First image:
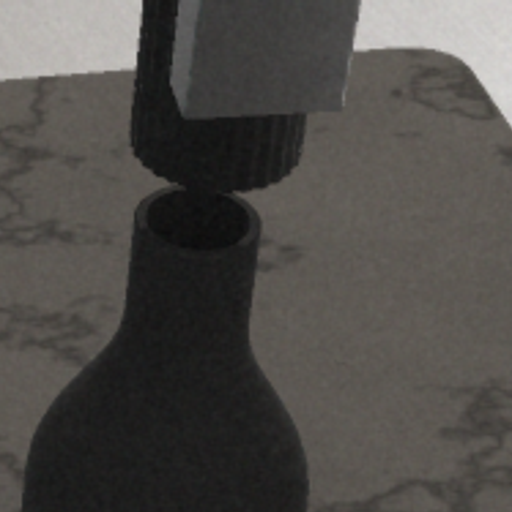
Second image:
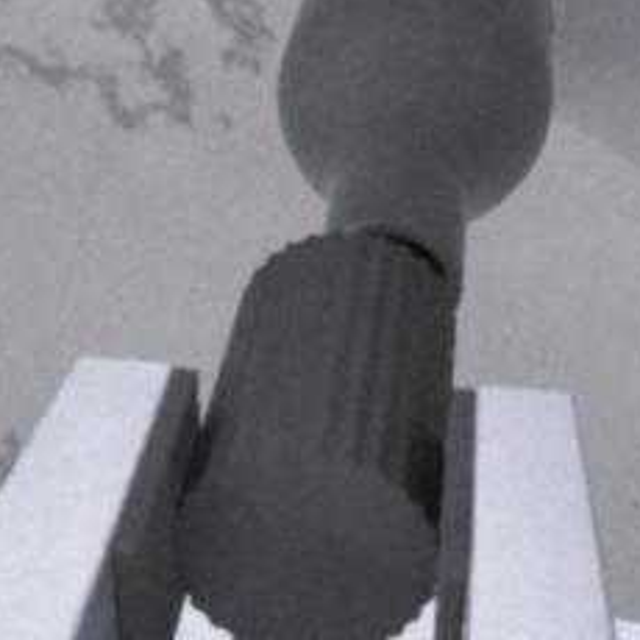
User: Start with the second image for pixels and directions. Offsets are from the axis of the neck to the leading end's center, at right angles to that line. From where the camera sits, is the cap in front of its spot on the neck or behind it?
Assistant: in front
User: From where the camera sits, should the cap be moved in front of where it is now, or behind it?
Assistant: behind
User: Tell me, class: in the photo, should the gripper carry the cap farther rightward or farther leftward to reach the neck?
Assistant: It should carry it farther rightward.
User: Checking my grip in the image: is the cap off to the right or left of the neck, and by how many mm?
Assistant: Left, 3.6 mm
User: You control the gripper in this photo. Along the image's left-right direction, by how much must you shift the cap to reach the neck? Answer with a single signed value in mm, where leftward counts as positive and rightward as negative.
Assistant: -3.6 mm
